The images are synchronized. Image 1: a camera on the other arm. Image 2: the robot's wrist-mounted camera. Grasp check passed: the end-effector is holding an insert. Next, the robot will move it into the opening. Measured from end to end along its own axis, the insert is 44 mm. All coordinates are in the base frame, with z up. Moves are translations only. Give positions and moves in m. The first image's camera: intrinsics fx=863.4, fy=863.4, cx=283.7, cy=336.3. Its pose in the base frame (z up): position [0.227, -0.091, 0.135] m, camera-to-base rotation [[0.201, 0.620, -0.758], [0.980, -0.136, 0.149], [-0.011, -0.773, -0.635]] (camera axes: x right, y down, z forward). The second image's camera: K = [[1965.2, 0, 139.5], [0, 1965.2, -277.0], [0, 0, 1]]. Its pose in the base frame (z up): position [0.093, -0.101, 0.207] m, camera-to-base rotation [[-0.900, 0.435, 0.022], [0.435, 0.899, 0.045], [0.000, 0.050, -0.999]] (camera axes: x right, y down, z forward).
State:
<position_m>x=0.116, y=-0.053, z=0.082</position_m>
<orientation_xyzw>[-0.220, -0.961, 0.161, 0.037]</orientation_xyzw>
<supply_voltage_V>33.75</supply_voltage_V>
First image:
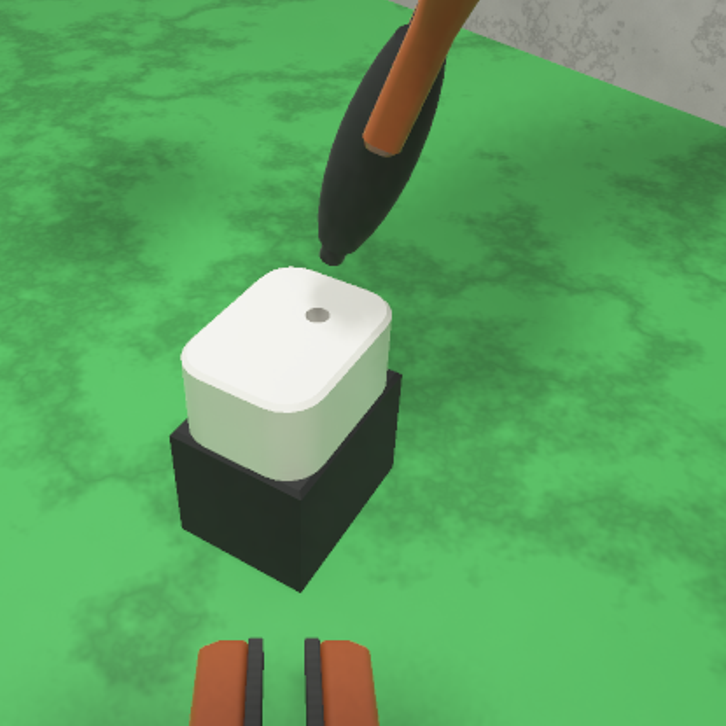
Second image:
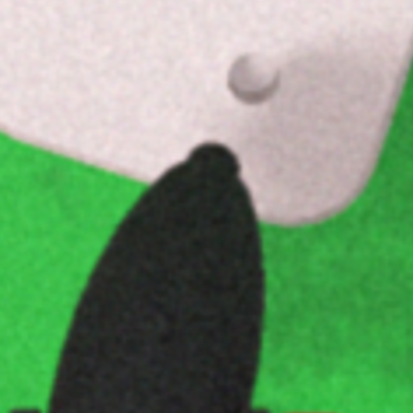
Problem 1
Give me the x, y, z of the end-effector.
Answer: x=0.116, y=-0.053, z=0.082
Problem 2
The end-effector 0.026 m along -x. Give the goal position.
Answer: x=0.090, y=-0.053, z=0.082
